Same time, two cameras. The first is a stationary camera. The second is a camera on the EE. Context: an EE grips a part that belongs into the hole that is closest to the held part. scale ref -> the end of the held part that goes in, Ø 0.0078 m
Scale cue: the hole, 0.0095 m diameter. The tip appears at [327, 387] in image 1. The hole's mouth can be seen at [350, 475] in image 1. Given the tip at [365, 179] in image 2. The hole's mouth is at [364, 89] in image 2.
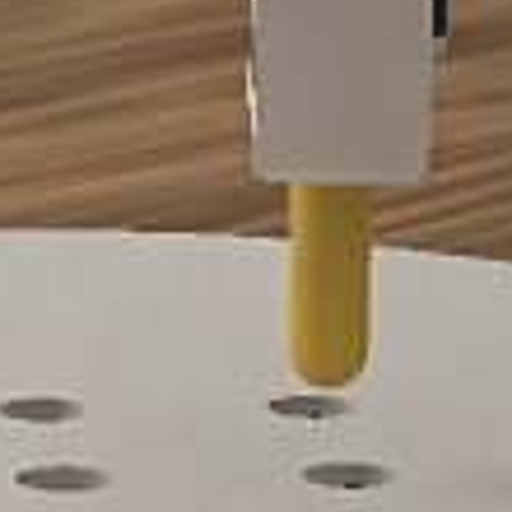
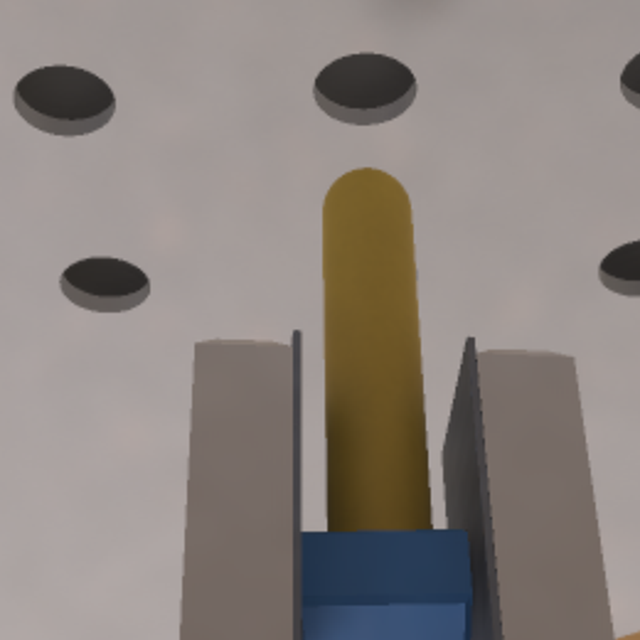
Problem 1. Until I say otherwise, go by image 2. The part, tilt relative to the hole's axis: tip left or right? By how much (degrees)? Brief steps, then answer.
Tip at [365, 179]
30 mm back along its center line: [377, 478]
If it were straight, that would be at [377, 478]
The difference has a component of 0.0 px right
At about 13.2 px/mm, that's 0.0 / 13.2 = 0.0 mm
Its tail end leans asin(0.0 / 30) = 0° that way
Final answer: 0°

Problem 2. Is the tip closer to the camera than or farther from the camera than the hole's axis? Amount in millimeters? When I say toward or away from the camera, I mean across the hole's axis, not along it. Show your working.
Image 2: tip at [365, 179], hole at [364, 89]
Image 1: tip at [327, 387], hole at [350, 475]
Let g be the gap along the axis, d the offset away from image 2's camera, and s the offset to the right in image 2
s ≈ -0.3 mm
In image 2 it looks 7.9 mm out along the axis: 0.72 g + 0.7 d = 7.9
In image 1 it looks -2.4 mm across the axis (right is positive): -0.99 d + 0.15 s = -2.4
Solving: g = 8.7 mm, d = 2.4 mm
Final answer: 2.4 mm farther

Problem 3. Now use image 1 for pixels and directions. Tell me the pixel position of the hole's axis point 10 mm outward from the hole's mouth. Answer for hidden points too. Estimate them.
[352, 375]

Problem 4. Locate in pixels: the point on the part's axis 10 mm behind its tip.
[329, 286]

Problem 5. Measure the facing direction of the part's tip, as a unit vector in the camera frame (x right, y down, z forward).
[-0.03, 0.98, 0.17]

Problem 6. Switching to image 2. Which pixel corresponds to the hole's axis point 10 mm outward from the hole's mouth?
[368, 172]

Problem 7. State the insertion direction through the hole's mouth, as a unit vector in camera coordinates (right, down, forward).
[0.02, -0.70, 0.71]

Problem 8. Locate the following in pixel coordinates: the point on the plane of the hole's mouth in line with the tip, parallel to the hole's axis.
[362, 108]

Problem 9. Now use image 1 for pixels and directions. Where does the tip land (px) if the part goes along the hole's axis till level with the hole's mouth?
[325, 474]
